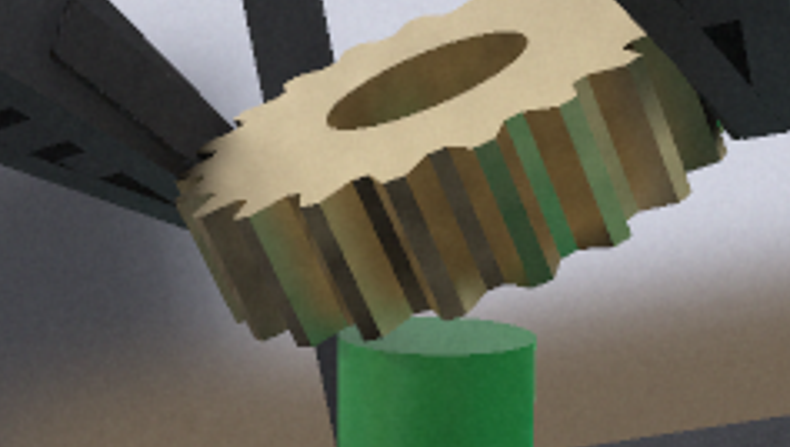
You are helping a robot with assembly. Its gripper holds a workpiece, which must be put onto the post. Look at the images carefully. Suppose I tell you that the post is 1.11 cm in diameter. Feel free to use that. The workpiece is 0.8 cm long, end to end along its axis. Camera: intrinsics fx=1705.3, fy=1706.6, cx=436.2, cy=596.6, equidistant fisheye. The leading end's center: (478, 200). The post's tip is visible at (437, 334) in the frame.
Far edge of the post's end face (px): (438, 316)
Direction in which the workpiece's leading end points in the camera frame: [0.38, 0.77, 0.51]
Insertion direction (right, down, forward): [-0.02, 0.94, 0.34]
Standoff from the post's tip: 0.71 cm
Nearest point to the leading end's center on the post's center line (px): (439, 208)
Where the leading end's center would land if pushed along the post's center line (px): (475, 321)
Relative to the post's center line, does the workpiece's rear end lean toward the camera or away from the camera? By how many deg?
14° toward
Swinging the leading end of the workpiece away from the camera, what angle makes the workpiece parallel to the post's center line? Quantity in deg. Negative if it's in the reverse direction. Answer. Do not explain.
-14
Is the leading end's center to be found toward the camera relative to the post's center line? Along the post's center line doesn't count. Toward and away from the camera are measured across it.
No
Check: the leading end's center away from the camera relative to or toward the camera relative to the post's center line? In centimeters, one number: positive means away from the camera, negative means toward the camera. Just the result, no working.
0.44
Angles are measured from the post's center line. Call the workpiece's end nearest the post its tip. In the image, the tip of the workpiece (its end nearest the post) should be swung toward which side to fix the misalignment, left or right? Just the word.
left
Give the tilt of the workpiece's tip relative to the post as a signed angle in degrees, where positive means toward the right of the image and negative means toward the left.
+23°
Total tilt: 27°
